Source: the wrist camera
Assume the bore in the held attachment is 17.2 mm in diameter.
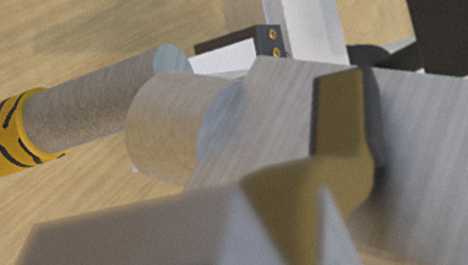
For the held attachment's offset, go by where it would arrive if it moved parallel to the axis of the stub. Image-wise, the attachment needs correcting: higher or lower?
Higher
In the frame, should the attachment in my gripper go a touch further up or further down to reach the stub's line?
up
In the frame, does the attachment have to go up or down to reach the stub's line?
It has to go up in the frame.
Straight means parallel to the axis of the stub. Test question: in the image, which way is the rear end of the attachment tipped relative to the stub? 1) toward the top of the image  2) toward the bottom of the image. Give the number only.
2
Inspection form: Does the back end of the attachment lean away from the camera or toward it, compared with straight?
The back end leans 17° toward the camera.
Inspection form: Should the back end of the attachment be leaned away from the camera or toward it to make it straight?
The back end should be leaned 17° away from the camera.
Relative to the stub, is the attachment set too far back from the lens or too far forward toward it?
Too far forward toward the lens, 16.1 mm.
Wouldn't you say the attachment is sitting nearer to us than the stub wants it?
Yes
